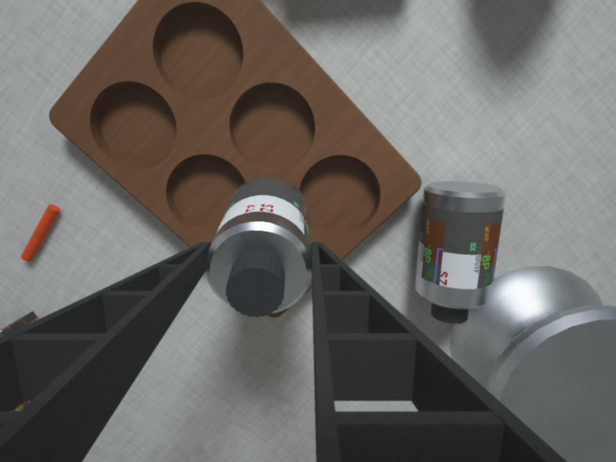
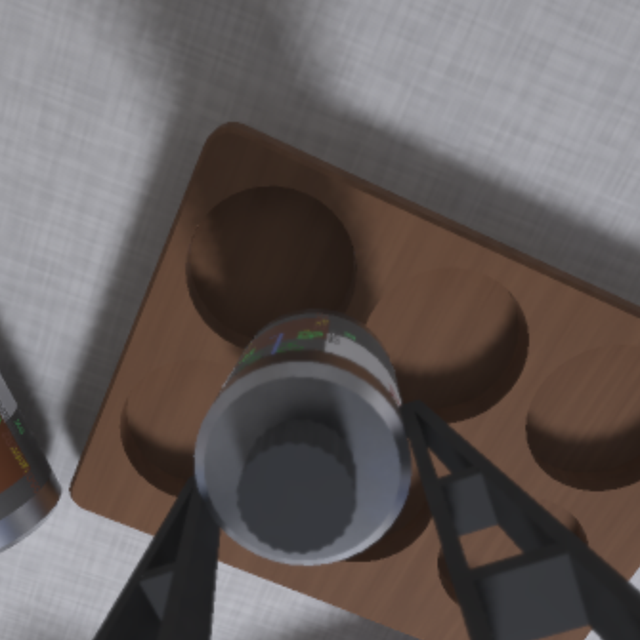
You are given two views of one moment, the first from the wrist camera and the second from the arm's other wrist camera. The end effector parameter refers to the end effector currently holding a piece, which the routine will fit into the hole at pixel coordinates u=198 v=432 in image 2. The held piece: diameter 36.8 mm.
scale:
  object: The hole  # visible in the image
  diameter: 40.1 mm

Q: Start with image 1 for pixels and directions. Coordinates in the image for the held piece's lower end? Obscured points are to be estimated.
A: [269, 212]
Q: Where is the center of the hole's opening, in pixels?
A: [339, 196]
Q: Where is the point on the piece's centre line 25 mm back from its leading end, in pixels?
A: [265, 235]
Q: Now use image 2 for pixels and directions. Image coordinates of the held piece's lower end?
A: [315, 384]
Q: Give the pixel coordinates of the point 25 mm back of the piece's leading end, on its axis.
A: [310, 416]
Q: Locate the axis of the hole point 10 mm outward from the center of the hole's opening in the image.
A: [193, 450]
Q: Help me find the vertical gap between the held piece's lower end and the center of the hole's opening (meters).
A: 0.0100 m
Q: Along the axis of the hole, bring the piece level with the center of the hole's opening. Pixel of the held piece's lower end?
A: [314, 369]
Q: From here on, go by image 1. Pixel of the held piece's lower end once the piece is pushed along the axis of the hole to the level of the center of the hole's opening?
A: [270, 208]
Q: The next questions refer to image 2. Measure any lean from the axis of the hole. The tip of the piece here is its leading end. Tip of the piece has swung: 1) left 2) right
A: 2
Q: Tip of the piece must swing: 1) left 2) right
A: 1
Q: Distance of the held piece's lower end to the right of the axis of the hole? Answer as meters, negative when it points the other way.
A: 0.0271
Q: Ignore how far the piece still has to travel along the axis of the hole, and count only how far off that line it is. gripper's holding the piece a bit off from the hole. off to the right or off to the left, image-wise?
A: to the right
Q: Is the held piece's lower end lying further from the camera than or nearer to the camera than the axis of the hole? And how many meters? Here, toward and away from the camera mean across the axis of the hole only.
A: Nearer, 0.0207 m
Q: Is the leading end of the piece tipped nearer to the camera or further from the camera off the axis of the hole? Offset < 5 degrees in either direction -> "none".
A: Further
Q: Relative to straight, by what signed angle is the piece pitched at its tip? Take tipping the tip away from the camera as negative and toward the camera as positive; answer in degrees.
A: -7°
